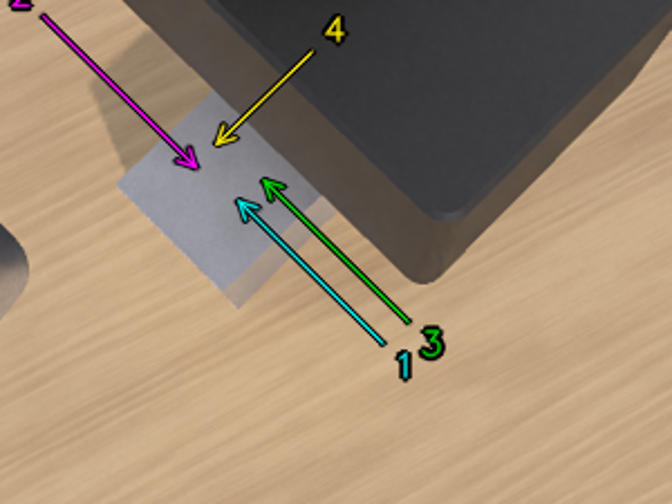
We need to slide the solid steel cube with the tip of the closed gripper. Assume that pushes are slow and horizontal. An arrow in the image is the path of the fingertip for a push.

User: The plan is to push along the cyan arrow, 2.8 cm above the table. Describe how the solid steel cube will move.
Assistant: It slides along with almost no turn.
